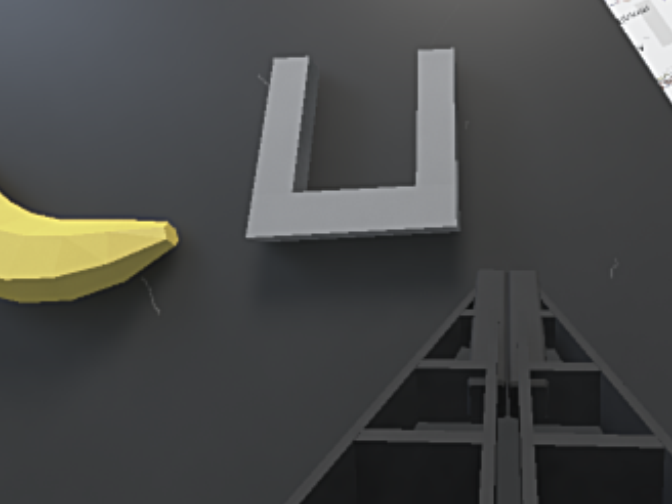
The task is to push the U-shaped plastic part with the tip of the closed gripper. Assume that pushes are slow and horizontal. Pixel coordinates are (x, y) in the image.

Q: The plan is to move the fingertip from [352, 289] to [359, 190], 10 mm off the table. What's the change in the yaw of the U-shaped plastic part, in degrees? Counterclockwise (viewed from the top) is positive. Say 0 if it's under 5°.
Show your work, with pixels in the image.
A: In the image, it goes mostly up.
The center of mass is at [361, 158].
The push's line passes through the center of mass.
Pushing up, through the center of mass, slides it with almost no turn.
Answer: 0
